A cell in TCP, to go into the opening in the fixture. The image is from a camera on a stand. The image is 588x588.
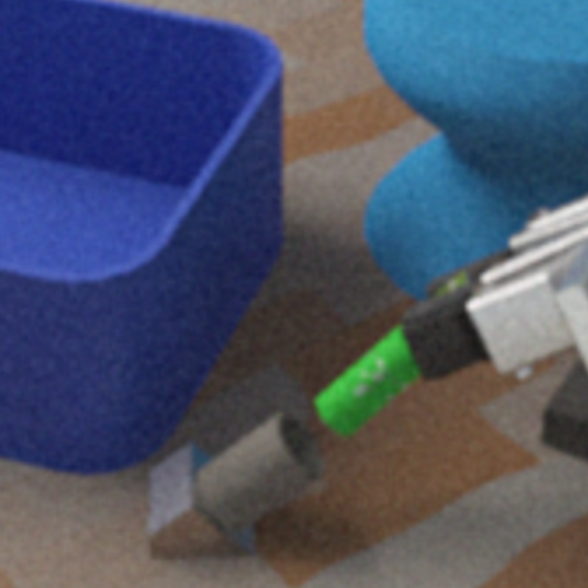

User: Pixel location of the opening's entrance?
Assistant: (301, 444)

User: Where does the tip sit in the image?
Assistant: (333, 417)

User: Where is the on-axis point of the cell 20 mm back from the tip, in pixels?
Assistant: (399, 360)

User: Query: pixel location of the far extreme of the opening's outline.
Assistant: (312, 436)

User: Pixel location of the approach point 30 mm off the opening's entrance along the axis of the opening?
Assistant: (409, 368)

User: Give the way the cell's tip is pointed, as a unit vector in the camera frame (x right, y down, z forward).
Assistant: [-0.70, 0.65, 0.28]

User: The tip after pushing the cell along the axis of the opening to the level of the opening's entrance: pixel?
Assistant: (312, 432)

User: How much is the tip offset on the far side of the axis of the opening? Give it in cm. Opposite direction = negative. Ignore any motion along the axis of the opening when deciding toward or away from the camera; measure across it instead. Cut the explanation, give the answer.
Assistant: 0.8
